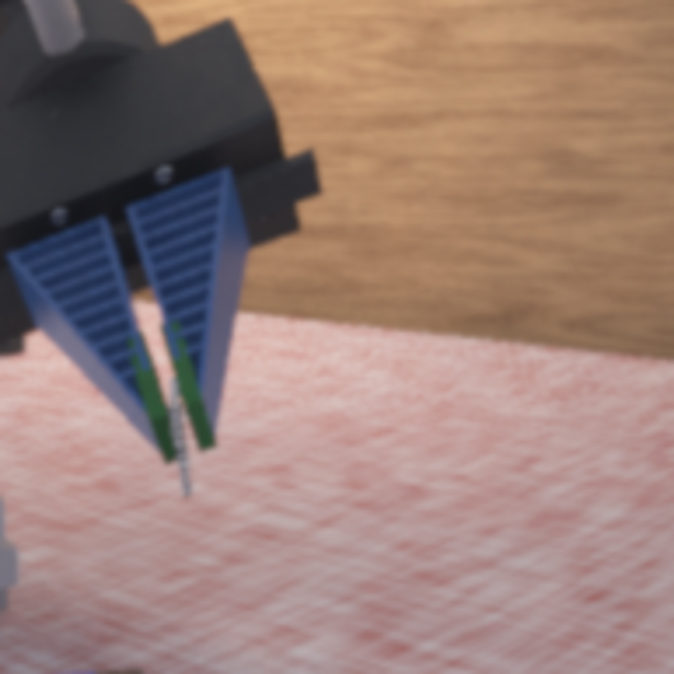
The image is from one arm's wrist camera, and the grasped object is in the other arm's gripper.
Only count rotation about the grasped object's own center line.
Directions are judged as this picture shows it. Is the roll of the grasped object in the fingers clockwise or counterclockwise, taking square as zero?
clockwise
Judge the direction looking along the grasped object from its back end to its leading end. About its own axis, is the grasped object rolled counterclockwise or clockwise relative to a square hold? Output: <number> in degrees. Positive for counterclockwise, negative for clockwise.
9
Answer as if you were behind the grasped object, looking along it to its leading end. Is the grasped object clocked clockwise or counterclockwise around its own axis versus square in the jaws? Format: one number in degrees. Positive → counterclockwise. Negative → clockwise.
9
